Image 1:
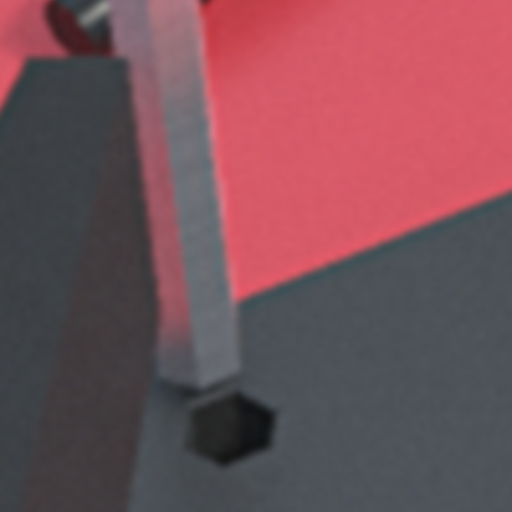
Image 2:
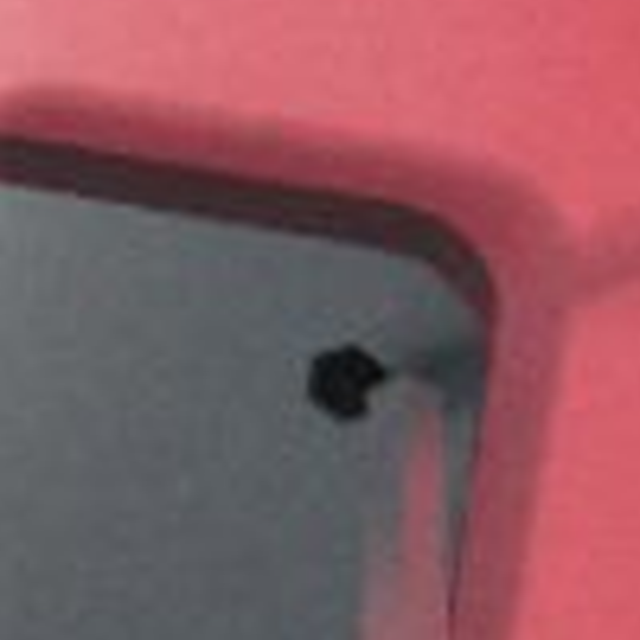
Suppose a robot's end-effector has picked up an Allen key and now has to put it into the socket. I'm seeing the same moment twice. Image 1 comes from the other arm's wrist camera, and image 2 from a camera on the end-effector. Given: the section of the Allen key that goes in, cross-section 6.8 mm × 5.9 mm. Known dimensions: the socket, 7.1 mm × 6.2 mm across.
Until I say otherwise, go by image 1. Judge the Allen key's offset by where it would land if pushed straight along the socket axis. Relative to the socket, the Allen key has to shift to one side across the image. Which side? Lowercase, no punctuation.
right
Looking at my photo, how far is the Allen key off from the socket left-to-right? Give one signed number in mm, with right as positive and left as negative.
-1.4 mm
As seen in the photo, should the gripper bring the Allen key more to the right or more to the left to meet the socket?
It should bring it more to the right.
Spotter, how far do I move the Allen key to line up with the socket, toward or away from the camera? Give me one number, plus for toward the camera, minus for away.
+4.7 mm
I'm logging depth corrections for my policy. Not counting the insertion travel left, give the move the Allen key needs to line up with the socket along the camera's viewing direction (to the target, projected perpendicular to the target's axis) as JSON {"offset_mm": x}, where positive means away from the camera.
{"offset_mm": -4.7}
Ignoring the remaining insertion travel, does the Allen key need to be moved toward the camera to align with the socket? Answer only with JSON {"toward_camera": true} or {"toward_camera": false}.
{"toward_camera": true}
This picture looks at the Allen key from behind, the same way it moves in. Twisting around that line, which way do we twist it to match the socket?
Clockwise.
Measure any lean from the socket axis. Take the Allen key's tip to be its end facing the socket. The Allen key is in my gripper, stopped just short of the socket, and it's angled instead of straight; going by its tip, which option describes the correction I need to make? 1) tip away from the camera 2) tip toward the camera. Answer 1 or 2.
1
